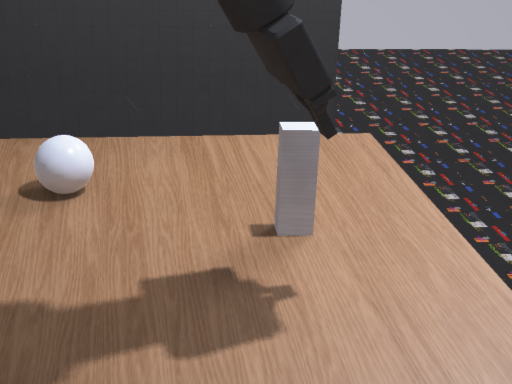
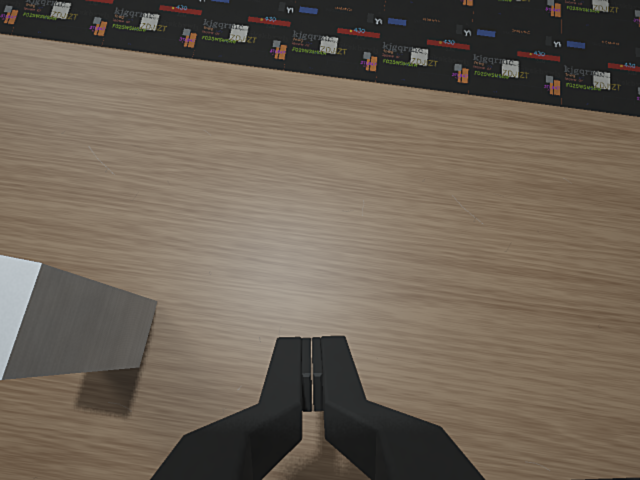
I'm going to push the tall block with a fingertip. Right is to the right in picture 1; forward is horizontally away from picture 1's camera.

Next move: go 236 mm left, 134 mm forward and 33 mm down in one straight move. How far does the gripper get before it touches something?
All the way
